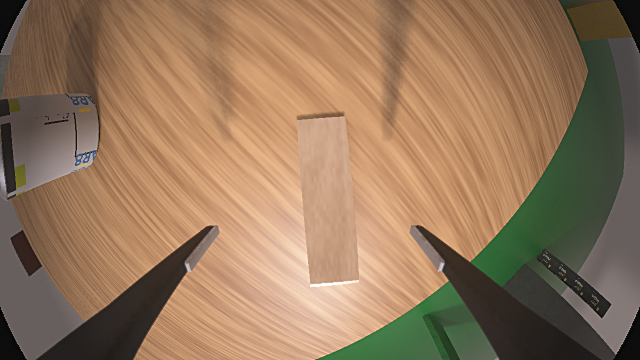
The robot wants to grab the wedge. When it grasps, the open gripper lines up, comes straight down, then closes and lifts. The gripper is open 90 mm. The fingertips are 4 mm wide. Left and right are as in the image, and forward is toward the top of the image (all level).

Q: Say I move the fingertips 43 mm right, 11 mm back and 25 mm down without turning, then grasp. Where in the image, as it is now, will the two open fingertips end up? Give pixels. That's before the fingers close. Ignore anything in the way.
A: [312, 227] and [449, 220]

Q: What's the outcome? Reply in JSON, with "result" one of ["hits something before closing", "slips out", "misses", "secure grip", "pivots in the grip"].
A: {"result": "hits something before closing"}

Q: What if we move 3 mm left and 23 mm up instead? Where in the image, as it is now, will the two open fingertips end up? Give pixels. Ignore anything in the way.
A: [190, 255] and [424, 257]

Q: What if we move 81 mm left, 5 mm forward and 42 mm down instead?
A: [151, 189] and [257, 191]

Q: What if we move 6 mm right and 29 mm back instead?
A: [241, 277] and [409, 274]

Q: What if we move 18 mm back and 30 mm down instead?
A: [243, 231] and [386, 231]
